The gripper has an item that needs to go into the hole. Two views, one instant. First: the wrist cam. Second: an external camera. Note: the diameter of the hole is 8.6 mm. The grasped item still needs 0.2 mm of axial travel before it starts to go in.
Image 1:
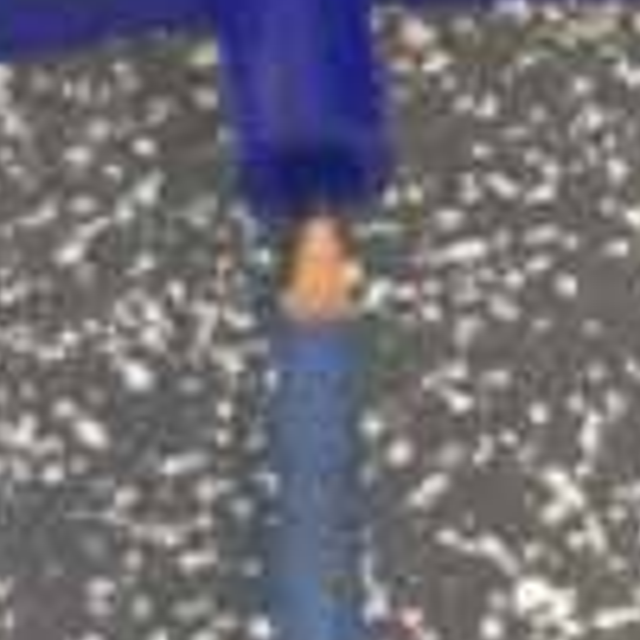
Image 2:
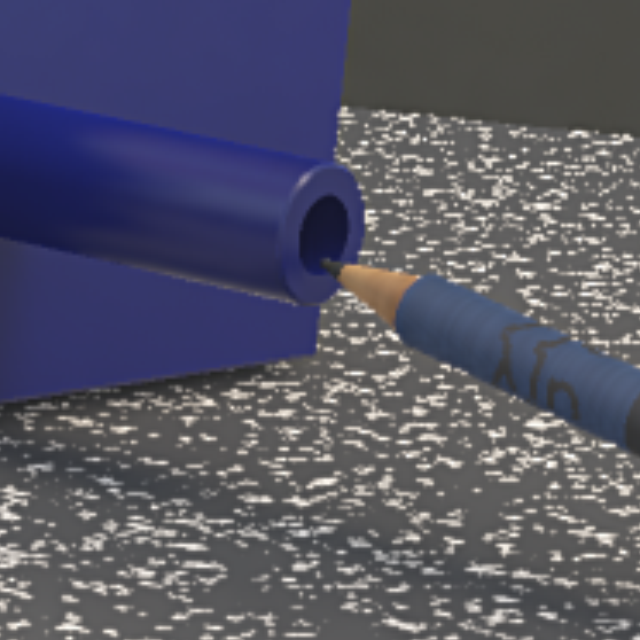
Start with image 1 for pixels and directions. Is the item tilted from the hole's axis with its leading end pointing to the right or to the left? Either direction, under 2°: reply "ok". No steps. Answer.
right

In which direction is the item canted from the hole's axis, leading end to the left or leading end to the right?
right

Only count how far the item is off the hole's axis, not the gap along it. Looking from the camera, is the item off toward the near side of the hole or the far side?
Far side

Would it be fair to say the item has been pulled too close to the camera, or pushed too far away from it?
pushed

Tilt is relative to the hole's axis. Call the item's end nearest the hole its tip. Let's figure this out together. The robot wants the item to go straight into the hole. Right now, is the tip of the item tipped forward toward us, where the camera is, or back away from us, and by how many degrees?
Forward toward us, 8.2 degrees.

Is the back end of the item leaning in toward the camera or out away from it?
away
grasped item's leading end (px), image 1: (320, 193)
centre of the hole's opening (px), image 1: (317, 174)
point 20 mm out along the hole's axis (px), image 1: (346, 351)
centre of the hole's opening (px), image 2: (323, 235)
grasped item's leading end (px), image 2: (323, 263)
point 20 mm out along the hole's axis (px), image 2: (481, 269)
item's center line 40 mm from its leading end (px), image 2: (603, 395)
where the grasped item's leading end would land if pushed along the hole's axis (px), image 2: (321, 262)
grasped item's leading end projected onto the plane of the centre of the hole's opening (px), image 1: (319, 191)

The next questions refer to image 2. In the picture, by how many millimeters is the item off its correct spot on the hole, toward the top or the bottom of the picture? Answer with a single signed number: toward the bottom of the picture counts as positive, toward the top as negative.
+2.8 mm

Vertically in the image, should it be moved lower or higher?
Higher

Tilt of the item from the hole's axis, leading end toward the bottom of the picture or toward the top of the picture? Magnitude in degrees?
up, 9.9°

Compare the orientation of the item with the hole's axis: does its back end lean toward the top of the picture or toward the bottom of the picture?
down
